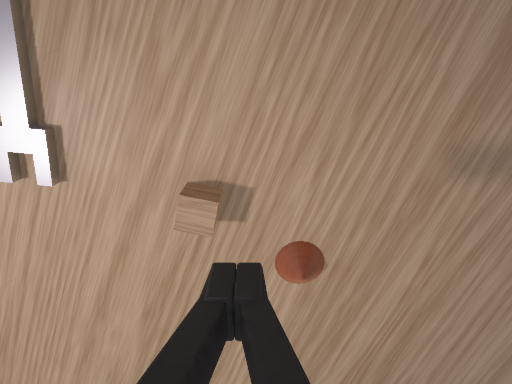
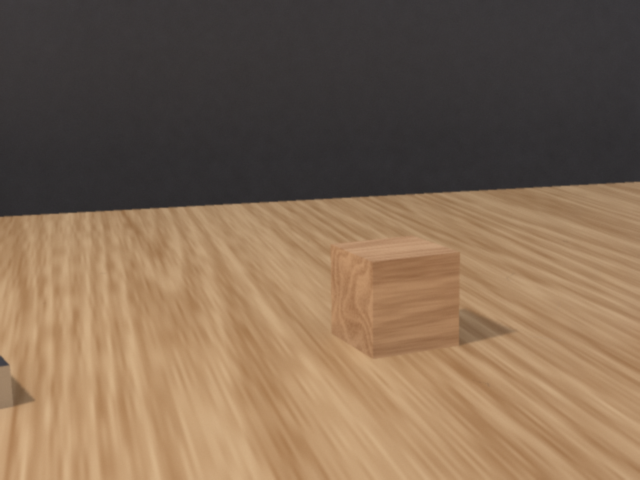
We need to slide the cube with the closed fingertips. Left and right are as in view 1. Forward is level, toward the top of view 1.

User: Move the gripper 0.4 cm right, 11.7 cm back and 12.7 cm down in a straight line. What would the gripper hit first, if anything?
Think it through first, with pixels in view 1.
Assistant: Path of the gripper's tip: [237, 282] to [253, 306]
Height above the table: 15.0 cm to 2.3 cm
Nothing is in the way.
Answer: Nothing
